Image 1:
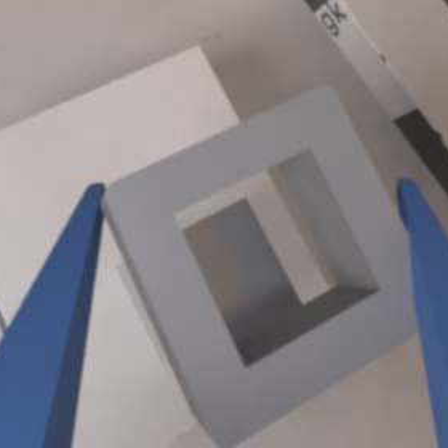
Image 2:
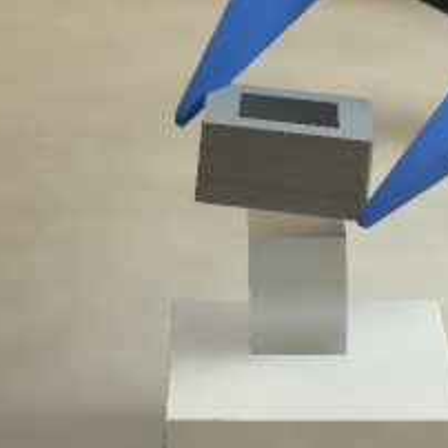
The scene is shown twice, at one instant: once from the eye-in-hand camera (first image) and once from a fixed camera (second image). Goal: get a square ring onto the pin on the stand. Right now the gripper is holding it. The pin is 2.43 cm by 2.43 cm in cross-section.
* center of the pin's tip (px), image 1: (223, 281)
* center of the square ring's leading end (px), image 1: (249, 254)
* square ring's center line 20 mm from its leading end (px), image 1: (278, 252)
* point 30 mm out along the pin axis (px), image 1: (280, 272)
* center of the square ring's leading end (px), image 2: (280, 187)
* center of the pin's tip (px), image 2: (295, 221)
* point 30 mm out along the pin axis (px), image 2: (294, 107)
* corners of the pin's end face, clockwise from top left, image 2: (247, 206), (341, 206), (346, 236), (248, 237)
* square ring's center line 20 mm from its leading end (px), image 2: (288, 111)
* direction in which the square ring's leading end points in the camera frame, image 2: [-0.09, 0.98, 0.16]
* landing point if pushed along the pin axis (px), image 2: (281, 225)
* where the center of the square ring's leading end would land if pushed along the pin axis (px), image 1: (232, 258)
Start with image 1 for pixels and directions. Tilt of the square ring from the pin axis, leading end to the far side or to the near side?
far side
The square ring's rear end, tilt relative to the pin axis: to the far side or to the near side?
near side
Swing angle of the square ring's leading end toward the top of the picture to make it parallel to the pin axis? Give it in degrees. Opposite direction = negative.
-3
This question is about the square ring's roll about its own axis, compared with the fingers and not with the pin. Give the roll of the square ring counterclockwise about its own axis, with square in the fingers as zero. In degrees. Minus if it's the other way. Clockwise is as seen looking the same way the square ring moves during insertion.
26
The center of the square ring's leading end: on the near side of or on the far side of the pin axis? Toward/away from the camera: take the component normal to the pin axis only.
far side
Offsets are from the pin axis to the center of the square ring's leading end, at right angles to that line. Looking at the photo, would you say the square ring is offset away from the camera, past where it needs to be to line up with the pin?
Yes
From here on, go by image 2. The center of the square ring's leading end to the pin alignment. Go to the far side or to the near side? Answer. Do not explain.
far side
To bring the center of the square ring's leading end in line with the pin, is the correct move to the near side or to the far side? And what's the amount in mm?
far side, 3 mm
